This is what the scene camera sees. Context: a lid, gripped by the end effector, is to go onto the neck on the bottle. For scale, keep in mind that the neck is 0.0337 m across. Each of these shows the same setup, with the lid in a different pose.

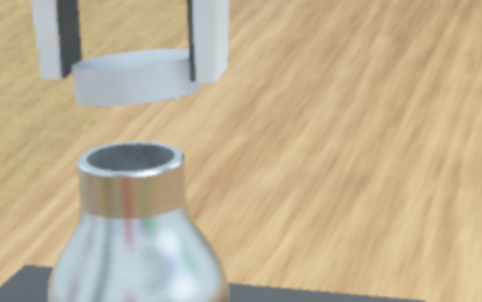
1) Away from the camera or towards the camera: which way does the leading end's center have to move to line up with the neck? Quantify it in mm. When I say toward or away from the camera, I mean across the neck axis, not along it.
towards, 4.9 mm

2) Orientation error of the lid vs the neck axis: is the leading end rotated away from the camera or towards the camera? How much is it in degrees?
towards, 8°

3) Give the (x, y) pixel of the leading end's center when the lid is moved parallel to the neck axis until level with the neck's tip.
(142, 151)

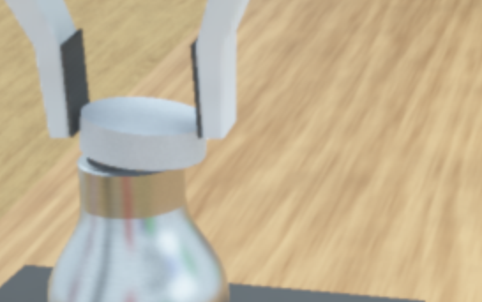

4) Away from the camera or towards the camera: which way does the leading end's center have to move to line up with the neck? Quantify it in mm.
away, 2.9 mm

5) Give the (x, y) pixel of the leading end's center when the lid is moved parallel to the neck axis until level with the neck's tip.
(143, 159)

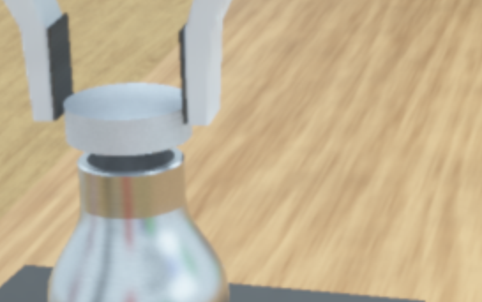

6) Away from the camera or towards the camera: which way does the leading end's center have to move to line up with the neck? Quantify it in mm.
0.0 mm

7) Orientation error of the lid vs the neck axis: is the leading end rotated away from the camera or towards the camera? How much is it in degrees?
0°

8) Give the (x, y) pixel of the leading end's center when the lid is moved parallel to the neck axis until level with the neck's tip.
(130, 157)

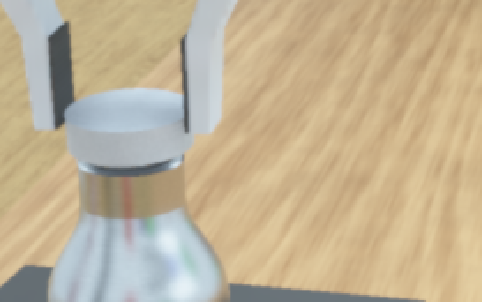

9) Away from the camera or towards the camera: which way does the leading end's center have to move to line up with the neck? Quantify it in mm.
away, 2.8 mm

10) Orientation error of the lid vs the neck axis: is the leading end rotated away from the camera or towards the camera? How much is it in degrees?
away, 3°

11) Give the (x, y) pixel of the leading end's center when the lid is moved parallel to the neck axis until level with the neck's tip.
(132, 159)

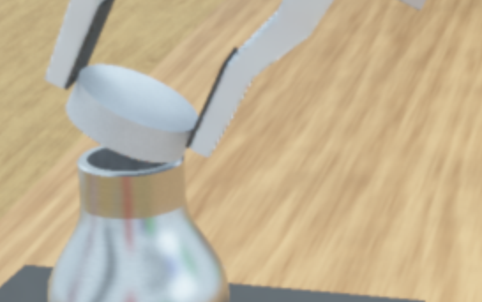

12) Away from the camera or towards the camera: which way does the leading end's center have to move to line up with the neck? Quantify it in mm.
away, 3.3 mm

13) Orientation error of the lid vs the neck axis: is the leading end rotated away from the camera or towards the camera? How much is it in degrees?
away, 8°

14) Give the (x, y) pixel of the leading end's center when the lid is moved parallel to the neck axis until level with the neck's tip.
(127, 160)

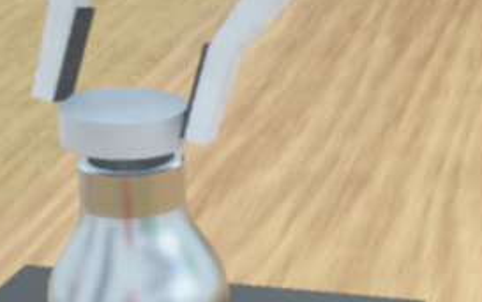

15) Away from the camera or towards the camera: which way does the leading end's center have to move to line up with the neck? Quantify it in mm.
away, 6.5 mm

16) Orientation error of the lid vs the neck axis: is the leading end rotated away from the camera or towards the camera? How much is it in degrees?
0°

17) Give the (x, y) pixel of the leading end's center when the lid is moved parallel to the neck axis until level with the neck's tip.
(125, 164)
